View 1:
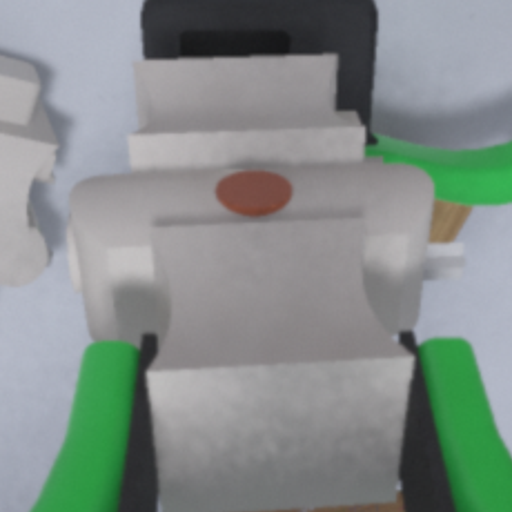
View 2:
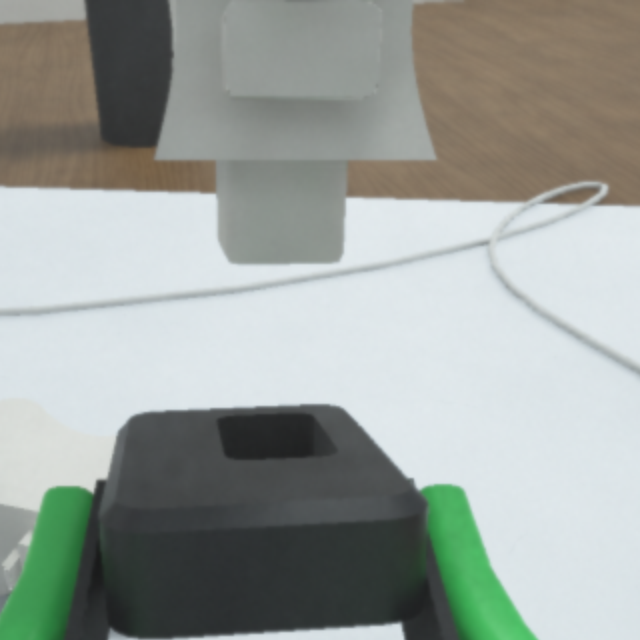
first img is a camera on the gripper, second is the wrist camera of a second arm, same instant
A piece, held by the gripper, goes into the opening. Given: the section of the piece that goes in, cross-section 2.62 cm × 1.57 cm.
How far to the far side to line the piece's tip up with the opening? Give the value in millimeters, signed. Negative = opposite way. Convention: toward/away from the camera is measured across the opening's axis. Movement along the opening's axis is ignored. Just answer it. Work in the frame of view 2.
-0.2

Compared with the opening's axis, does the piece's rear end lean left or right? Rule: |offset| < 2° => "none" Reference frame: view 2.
none

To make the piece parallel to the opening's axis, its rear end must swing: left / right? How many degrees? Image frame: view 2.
1° left

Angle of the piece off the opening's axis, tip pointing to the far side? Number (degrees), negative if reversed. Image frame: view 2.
4

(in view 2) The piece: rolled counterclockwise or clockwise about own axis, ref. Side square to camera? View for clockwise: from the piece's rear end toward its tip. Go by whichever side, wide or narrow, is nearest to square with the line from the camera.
counterclockwise
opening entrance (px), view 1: (234, 63)
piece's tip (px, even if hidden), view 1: (233, 111)
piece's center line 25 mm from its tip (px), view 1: (241, 166)
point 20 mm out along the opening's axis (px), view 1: (234, 100)
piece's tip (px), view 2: (275, 253)
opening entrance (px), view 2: (272, 434)
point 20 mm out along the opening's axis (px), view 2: (270, 301)
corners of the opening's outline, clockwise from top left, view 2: (215, 416), (311, 411), (342, 455), (225, 461)
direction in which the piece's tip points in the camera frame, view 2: [0.00, 0.93, 0.37]
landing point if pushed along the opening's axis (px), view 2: (278, 433)
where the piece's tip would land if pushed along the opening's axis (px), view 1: (234, 60)

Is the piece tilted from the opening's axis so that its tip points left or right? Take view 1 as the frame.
left

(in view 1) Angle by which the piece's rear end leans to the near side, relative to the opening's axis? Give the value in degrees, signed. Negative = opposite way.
1
